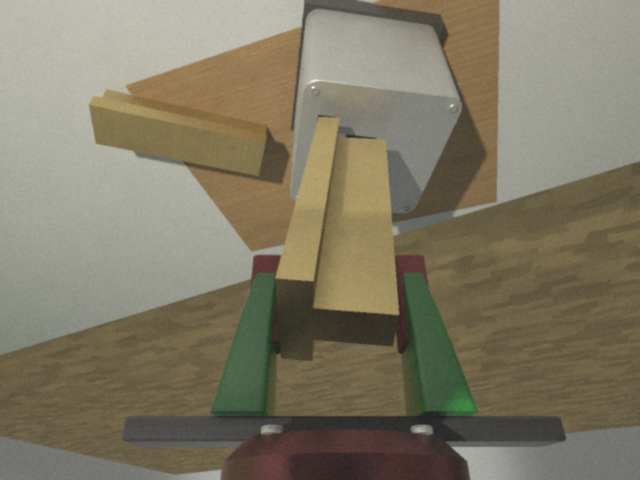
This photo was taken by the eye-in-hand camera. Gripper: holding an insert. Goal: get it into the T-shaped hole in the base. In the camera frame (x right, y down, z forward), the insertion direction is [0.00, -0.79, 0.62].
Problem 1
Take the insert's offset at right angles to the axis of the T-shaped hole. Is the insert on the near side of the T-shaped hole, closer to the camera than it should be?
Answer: Yes

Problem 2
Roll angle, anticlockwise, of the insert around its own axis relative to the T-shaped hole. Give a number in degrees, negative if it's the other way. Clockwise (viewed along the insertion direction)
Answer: 8

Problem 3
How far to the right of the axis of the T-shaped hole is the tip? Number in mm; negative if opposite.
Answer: 3.4

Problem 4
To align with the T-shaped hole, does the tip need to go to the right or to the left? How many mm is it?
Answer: 3.4 mm left

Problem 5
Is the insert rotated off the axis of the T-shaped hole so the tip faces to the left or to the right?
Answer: Right

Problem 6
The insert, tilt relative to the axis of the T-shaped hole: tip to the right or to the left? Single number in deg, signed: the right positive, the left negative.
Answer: 4

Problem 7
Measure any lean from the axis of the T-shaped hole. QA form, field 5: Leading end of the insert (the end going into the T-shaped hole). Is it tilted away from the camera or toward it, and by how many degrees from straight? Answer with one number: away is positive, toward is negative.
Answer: 16°

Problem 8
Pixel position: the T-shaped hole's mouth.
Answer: x=344, y=144

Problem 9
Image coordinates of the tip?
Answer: x=351, y=150

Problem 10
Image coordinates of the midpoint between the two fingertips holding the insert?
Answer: x=338, y=263

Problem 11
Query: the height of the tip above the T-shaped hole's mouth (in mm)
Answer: 16.6

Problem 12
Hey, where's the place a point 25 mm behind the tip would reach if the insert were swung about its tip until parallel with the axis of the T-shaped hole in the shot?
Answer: x=353, y=185

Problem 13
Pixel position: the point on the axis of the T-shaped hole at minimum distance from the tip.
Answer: x=345, y=164
